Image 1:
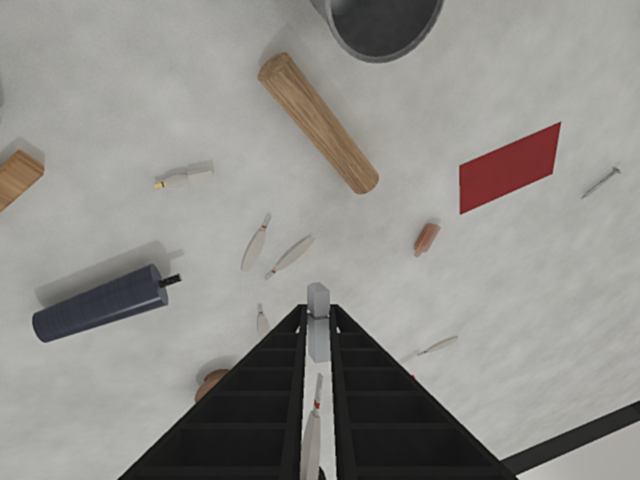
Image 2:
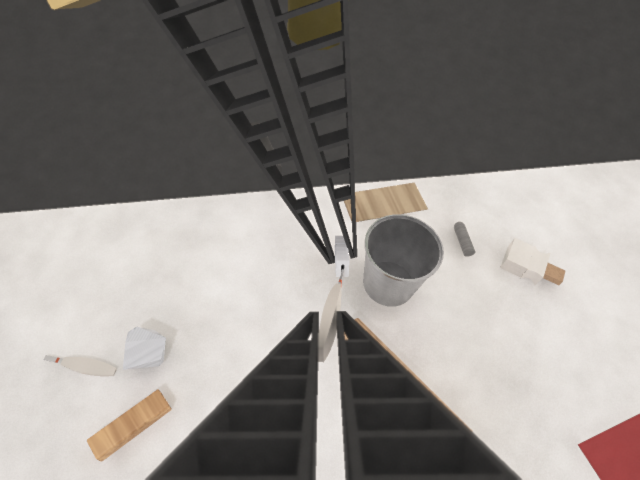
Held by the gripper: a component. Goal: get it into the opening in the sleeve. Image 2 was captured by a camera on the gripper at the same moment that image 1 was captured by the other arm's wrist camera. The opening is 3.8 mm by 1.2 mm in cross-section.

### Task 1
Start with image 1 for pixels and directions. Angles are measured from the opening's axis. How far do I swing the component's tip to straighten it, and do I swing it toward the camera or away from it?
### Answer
6°, toward the camera

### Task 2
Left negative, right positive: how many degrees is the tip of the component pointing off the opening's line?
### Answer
8°

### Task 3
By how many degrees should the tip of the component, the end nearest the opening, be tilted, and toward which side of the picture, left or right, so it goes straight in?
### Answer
8° to the left

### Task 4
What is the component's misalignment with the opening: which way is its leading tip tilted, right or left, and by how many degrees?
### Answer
Right, 8 degrees

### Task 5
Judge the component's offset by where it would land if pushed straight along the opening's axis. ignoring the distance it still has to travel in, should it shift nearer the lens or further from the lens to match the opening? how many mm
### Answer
further from the lens, 1.0 mm

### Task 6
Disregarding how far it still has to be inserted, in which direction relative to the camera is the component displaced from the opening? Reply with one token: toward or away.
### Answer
toward

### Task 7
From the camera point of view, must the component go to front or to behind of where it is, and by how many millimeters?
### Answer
To behind, 1.0 mm
